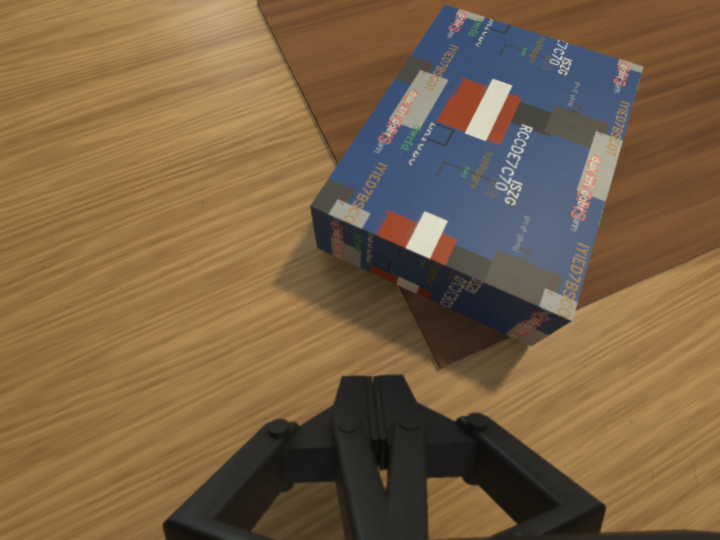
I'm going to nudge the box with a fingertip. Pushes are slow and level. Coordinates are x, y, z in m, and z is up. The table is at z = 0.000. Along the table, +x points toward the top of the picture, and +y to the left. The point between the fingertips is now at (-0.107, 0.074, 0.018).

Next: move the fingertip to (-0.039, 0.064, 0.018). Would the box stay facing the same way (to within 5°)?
No.
